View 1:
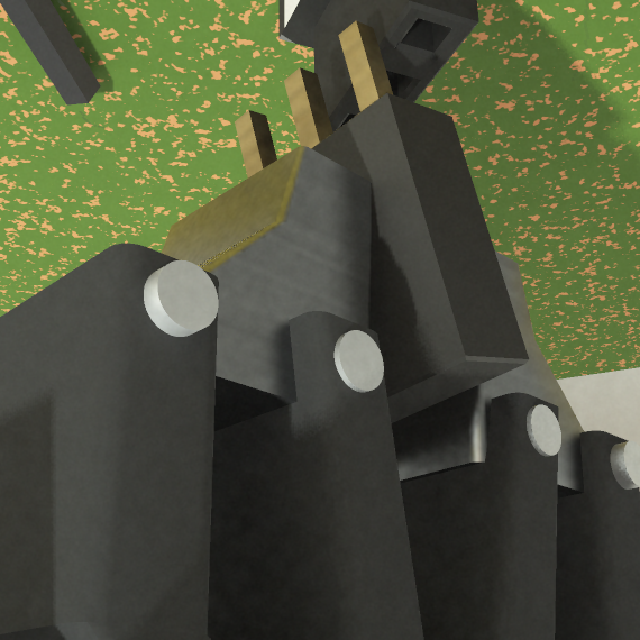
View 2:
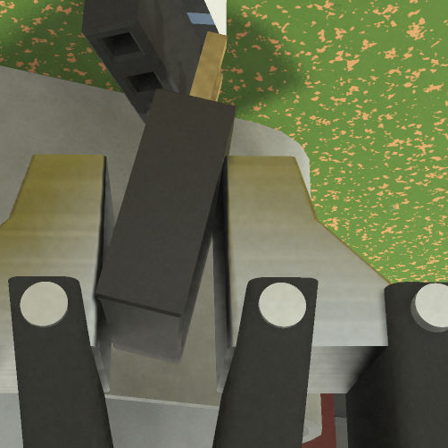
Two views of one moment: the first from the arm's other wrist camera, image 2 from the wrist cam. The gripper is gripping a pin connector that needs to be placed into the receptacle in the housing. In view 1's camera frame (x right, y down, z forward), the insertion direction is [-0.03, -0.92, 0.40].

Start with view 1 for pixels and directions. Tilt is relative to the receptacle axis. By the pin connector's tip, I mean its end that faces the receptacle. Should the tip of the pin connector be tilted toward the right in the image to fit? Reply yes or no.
yes

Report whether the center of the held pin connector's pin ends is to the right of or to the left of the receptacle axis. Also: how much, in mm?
9.1 mm left

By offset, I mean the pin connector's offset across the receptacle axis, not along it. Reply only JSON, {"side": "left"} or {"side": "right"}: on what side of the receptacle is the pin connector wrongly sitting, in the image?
{"side": "left"}

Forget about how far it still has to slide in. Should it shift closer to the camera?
No

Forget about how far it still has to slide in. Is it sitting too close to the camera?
Yes

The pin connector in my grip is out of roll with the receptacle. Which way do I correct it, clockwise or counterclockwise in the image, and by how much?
Counterclockwise, by 21°.

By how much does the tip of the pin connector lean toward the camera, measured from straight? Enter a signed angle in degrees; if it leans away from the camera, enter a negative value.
6°

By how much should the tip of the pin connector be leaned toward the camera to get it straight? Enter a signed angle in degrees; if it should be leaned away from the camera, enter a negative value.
-6°
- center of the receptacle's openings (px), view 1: [390, 87]
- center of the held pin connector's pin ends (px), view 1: [300, 77]
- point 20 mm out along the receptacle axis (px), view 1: [399, 259]
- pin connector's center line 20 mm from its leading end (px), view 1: [348, 258]
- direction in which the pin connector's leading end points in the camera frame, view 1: [-0.25, -0.92, 0.30]
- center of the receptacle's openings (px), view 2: [145, 85]
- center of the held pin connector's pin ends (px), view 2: [213, 76]
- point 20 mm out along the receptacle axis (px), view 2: [137, 218]
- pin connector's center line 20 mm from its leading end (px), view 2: [175, 216]
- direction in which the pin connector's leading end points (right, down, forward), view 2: [0.25, -0.92, 0.31]
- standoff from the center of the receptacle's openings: 1.2 mm
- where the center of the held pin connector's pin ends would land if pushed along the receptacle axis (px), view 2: [213, 68]
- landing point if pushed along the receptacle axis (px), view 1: [300, 67]

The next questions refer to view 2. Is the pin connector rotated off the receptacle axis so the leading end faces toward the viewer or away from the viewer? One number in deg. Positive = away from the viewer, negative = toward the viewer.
-5

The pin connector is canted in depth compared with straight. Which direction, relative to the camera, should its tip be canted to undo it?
Away from the camera
